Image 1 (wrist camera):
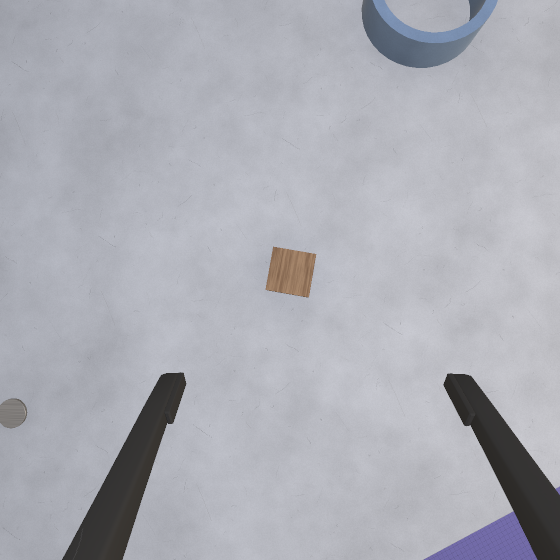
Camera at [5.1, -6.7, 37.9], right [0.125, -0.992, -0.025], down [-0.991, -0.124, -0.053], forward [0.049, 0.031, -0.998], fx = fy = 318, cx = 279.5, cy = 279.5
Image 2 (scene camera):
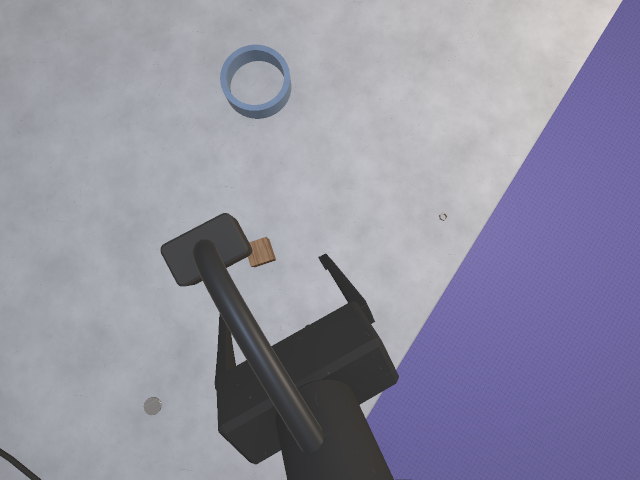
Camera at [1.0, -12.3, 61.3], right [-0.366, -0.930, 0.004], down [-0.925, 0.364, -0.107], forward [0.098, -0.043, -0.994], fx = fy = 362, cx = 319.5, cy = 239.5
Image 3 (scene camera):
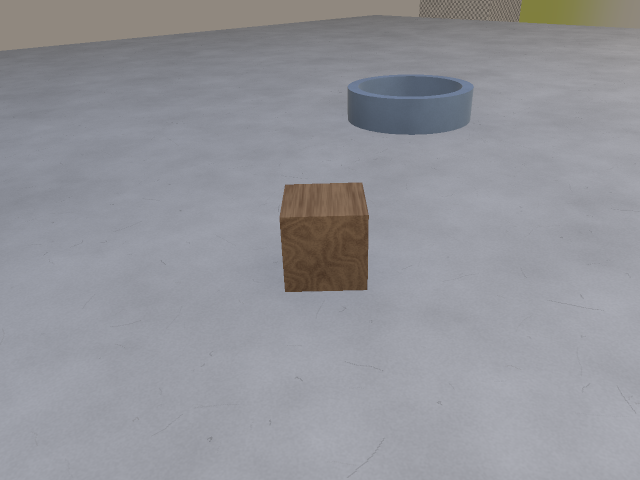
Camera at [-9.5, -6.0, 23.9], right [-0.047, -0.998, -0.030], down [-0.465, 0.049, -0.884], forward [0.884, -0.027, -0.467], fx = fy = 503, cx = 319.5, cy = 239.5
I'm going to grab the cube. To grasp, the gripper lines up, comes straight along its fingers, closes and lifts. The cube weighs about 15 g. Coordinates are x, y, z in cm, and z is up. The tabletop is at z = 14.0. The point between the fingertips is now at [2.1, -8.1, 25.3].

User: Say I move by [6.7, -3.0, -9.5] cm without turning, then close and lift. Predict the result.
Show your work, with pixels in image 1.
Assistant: Open fingertips: [284, 251] and [430, 251]
Their height above the table: 1.8 cm
Way in: a finger hits the cube at [283, 266].
Answer: A finger hits the cube on the way in.

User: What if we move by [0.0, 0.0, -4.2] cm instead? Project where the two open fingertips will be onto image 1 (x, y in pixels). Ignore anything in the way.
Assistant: [210, 357] and [405, 357]

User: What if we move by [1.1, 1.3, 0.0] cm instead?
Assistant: [157, 345] and [414, 345]

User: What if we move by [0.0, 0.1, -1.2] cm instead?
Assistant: [192, 370] and [430, 371]
